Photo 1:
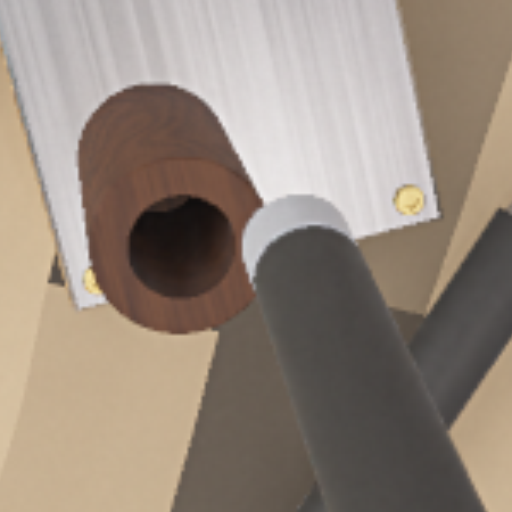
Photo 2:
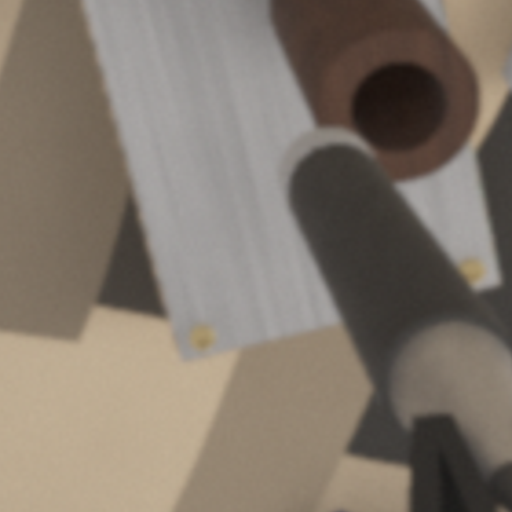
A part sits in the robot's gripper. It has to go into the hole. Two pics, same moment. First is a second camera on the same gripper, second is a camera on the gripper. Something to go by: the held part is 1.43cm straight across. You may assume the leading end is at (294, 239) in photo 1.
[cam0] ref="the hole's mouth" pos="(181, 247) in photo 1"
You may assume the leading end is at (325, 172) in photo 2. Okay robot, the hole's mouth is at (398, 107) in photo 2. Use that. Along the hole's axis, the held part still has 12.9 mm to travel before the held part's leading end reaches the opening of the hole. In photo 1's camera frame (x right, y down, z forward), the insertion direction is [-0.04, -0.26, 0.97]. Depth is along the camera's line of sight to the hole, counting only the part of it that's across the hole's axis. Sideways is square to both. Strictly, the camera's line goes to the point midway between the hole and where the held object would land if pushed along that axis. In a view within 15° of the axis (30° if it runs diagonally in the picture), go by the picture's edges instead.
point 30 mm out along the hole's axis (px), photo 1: (205, 321)
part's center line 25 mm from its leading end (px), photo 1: (333, 335)
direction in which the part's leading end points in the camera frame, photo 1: [-0.06, -0.42, 0.91]
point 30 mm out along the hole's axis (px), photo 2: (449, 191)
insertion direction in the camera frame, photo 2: [-0.04, -0.26, 0.97]
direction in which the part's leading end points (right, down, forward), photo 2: [-0.01, -0.09, 1.00]
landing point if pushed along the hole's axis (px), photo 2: (310, 137)
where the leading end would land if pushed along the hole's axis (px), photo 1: (279, 212)
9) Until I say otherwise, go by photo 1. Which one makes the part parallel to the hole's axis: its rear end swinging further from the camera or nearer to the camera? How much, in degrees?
9 deg nearer
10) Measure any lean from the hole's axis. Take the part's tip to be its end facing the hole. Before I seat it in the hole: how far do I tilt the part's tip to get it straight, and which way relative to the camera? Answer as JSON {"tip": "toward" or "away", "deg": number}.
{"tip": "away", "deg": 9}
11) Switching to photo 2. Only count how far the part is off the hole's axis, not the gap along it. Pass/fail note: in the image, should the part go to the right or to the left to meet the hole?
To the right
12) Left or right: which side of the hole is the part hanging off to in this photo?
left
